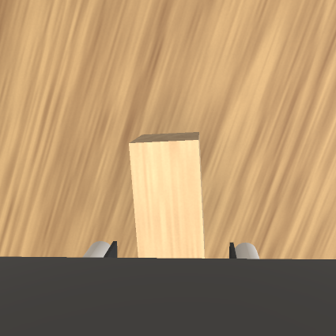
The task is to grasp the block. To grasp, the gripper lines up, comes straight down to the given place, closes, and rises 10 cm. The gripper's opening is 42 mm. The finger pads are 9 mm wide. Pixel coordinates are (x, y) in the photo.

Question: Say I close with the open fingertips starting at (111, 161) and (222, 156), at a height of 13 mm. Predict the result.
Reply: It's held firmly, and lifts cleanly.
